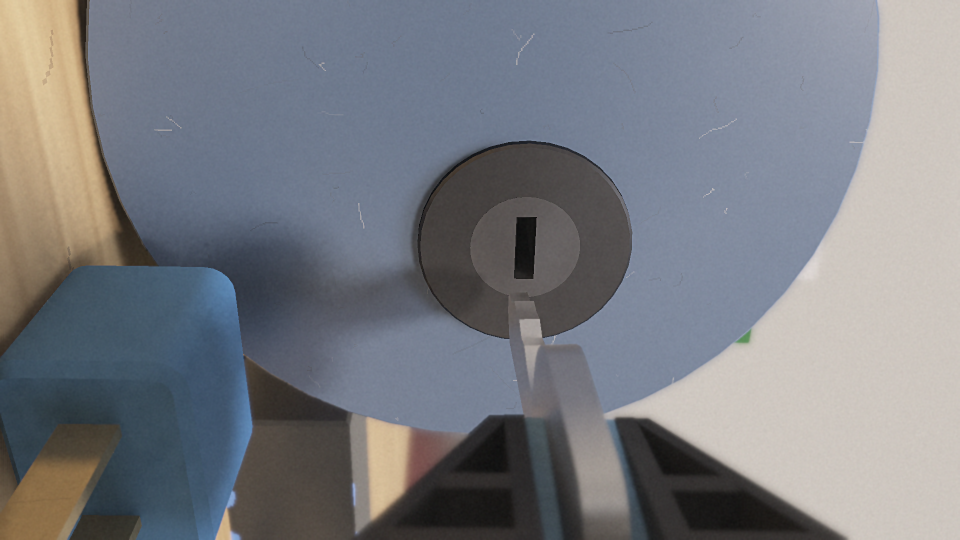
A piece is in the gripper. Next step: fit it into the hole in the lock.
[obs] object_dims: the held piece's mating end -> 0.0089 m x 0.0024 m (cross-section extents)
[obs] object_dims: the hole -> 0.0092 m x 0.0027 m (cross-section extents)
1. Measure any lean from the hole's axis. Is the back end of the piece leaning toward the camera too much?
No
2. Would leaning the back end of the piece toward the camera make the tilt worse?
No
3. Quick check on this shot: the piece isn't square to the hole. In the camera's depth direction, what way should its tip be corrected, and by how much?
Away from the camera, 4°
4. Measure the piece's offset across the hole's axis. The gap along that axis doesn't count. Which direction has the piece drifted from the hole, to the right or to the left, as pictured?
It has drifted to the left.
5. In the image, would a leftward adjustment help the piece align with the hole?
No
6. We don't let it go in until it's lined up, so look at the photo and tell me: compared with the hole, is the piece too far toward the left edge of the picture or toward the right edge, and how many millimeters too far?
Toward the left edge, 1.8 mm
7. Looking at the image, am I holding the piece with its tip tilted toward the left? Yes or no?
Yes
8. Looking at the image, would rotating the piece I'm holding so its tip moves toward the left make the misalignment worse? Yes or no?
Yes
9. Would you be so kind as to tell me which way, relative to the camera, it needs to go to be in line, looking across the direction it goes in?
Toward the camera
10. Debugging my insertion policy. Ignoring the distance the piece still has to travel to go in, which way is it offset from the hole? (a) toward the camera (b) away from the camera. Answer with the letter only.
b
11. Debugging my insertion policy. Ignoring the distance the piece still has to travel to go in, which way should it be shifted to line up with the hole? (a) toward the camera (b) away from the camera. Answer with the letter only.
a
